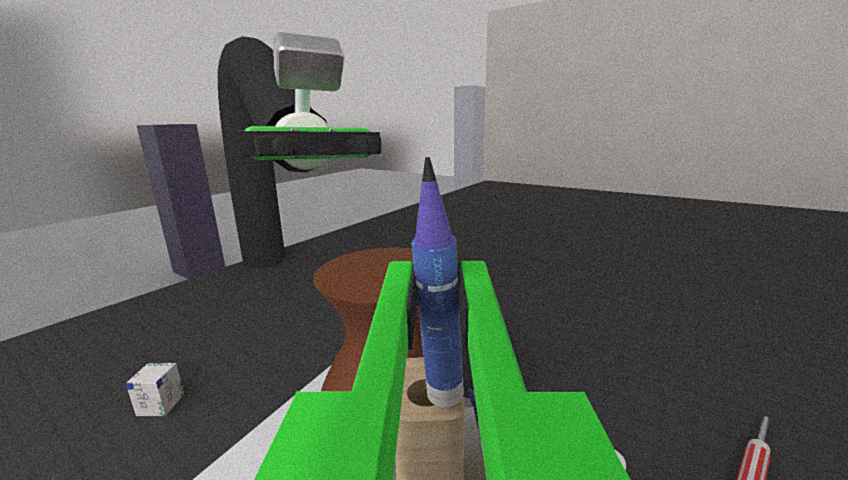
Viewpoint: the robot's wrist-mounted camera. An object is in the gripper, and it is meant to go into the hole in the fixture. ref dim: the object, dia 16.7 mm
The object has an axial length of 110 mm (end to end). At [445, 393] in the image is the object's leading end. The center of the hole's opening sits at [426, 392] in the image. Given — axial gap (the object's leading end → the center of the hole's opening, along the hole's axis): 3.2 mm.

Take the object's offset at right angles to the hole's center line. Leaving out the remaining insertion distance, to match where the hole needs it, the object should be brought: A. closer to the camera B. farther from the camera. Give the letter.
B
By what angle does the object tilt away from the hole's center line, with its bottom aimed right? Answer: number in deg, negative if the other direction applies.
3
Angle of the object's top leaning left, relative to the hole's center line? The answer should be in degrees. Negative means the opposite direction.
3
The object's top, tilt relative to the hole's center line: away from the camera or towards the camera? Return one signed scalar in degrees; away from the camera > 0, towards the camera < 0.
-7
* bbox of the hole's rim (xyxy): [406, 379, 446, 406]
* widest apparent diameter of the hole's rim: 39 px
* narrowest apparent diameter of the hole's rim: 27 px
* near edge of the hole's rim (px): [426, 406]
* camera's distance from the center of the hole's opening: 19.6 cm
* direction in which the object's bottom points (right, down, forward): [0.08, 0.90, 0.43]
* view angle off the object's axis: 42 degrees
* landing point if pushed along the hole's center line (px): [445, 399]
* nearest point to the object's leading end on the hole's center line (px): [426, 386]
